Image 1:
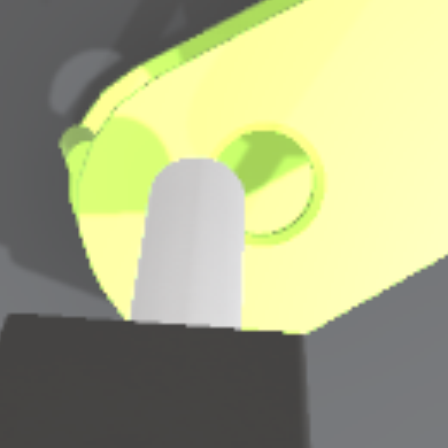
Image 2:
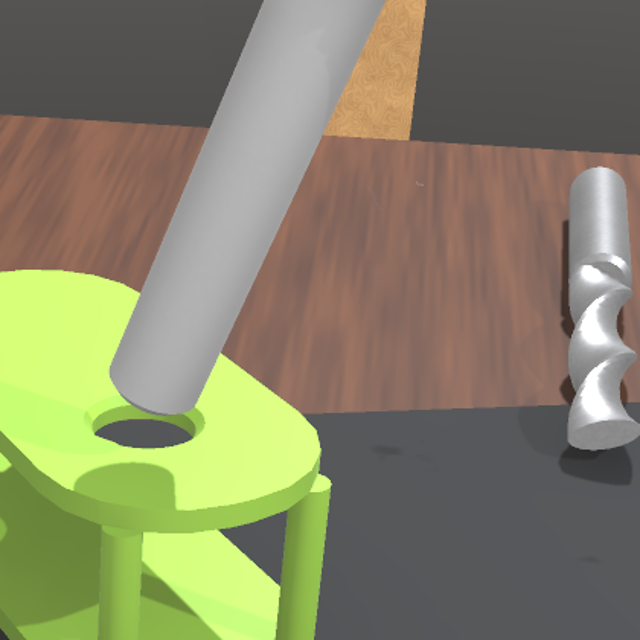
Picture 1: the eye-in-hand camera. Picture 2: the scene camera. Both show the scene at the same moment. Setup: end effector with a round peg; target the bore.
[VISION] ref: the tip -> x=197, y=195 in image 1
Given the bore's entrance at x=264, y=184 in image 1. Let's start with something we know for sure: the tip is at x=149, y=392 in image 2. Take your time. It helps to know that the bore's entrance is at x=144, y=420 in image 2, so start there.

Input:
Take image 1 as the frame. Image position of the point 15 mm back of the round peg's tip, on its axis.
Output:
x=191, y=253

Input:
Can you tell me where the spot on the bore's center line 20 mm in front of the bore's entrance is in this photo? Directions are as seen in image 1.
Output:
x=292, y=206

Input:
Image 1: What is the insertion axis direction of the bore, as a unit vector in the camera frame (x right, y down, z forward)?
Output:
[-0.19, -0.01, 0.98]

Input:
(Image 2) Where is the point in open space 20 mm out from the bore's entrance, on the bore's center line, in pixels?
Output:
x=151, y=275

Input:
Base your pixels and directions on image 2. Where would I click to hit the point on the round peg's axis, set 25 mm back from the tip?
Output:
x=225, y=221

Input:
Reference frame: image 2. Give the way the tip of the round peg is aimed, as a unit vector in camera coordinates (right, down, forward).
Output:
[-0.28, 0.72, 0.64]

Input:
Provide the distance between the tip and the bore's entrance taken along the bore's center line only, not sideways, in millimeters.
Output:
9

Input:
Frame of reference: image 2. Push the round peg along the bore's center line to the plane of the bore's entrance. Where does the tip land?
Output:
x=146, y=454

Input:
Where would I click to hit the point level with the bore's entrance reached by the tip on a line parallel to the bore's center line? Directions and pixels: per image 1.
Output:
x=189, y=186

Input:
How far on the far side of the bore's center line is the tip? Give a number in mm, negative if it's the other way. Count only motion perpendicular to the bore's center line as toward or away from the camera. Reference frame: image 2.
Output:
-9

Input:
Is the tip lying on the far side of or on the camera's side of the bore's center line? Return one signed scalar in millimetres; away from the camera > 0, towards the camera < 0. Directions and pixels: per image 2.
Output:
-9

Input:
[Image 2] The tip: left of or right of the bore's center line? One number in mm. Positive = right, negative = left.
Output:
1

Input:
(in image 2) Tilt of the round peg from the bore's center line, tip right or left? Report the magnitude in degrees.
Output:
18° left

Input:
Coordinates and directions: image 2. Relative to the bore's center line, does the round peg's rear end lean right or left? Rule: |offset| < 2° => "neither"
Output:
right

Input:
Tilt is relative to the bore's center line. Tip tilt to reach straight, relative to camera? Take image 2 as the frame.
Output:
9° toward the camera.

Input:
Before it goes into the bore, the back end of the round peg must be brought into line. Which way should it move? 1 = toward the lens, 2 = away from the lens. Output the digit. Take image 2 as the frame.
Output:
2

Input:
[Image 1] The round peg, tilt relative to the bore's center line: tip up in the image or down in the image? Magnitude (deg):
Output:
17° up
